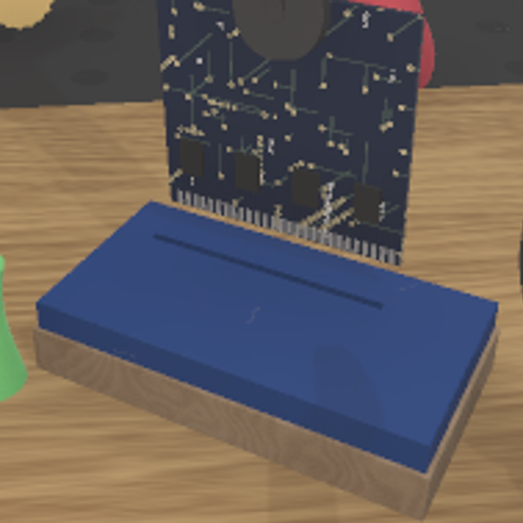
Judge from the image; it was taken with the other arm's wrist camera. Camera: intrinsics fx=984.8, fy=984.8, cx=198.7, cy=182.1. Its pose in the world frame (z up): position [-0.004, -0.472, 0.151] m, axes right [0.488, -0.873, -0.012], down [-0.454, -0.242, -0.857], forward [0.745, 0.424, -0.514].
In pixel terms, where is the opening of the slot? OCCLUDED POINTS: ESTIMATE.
x=262, y=269

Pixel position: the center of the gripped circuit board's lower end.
x=280, y=230

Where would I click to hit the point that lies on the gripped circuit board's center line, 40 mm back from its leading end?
x=281, y=73

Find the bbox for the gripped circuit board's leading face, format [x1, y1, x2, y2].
[173, 198, 398, 266]

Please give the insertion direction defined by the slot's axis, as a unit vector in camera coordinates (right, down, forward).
[0.01, 0.86, 0.51]

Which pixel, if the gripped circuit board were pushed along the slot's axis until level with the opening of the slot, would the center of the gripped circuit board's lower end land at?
x=279, y=257

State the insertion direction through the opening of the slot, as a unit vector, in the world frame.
[0.00, 0.00, -1.00]

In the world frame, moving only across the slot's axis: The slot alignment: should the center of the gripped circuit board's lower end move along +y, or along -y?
+y

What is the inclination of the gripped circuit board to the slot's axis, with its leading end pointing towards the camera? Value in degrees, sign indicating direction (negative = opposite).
-3.0

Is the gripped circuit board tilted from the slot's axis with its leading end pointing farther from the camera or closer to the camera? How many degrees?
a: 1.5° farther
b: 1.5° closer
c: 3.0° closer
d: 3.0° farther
d

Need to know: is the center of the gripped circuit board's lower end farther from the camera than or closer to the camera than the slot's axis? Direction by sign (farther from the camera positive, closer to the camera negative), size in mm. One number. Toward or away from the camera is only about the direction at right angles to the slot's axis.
4.8

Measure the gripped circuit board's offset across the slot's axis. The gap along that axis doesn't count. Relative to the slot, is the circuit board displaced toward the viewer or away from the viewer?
Away from the viewer

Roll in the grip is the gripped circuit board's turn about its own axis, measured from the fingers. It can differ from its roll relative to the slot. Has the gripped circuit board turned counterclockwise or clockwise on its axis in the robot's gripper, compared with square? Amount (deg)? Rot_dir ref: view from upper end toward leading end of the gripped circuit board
counterclockwise, 0.6°

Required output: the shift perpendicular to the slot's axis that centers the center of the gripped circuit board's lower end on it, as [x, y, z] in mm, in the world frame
[-6.0, 1.5, 0.0]
